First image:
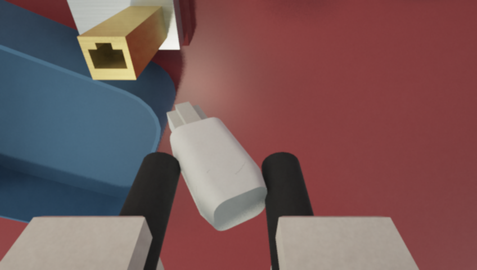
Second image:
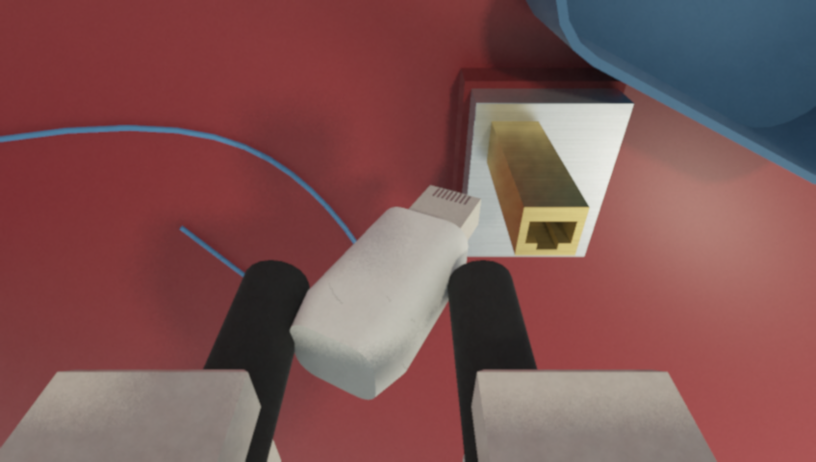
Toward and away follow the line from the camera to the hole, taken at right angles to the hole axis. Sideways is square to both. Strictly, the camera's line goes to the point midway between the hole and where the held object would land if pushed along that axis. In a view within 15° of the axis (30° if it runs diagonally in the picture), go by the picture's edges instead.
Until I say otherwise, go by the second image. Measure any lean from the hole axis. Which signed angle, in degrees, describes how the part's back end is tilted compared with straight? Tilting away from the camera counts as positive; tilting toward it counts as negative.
-10.9°
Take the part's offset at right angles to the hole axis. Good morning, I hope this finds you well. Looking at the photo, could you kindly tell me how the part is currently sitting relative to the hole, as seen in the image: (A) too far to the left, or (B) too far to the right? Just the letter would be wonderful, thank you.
A
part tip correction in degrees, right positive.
-25.1
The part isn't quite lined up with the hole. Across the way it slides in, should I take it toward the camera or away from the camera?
away
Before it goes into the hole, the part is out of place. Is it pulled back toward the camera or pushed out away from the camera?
Pulled back
